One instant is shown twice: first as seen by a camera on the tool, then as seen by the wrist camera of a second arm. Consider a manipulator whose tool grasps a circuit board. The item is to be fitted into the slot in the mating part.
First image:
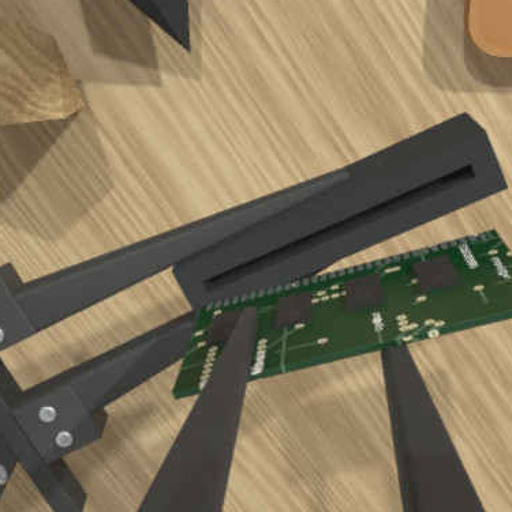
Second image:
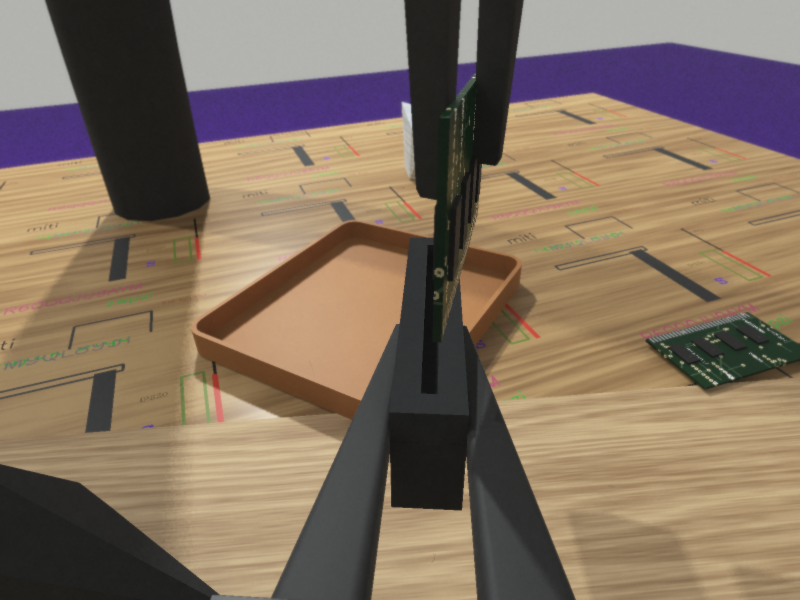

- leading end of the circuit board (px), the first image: [344, 271]
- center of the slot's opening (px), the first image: [333, 231]
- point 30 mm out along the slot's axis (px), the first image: [335, 280]
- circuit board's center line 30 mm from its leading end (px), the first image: [350, 331]
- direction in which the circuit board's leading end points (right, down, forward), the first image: [0.06, -0.35, 0.93]
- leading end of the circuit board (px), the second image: [460, 264]
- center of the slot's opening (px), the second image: [431, 302]
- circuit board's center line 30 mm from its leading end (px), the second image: [467, 128]
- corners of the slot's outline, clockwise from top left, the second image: [427, 245], [438, 245], [438, 394], [420, 393]
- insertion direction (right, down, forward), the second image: [0.01, 0.86, 0.50]
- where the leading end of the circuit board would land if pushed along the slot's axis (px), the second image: [458, 304]
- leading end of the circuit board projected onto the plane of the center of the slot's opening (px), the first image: [343, 255]
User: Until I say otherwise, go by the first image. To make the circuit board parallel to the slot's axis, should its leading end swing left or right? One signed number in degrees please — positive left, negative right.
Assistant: -1
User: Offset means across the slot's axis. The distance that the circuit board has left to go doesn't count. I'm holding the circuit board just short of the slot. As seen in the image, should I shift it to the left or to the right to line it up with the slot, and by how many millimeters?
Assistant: To the left, 2 mm
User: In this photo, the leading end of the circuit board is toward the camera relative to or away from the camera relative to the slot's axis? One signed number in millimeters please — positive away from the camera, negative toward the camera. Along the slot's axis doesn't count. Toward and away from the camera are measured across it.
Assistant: +6
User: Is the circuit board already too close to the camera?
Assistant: No
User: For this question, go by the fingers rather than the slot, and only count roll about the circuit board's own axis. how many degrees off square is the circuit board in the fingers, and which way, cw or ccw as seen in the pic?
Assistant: 17° ccw
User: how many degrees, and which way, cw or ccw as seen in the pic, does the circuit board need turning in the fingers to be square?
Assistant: 17° cw
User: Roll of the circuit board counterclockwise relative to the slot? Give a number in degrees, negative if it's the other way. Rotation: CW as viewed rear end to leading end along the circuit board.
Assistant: -9
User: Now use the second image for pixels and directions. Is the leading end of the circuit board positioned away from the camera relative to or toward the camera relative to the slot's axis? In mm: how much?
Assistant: 0 mm
